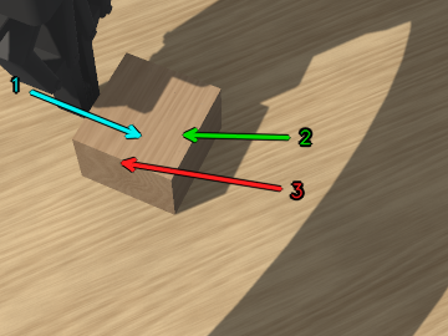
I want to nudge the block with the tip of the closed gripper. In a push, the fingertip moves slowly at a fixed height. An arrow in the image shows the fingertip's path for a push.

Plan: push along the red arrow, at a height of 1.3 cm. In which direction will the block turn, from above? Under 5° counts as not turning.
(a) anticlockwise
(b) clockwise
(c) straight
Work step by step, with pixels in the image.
The push goes from (280, 188) to (123, 163).
In the image, it goes mostly left.
The center of mass is at (150, 133). Projected to the push's height, it's at (151, 137).
The push's line passes below the center of mass.
Pushing left, below the center of mass, turns it clockwise.
Answer: b
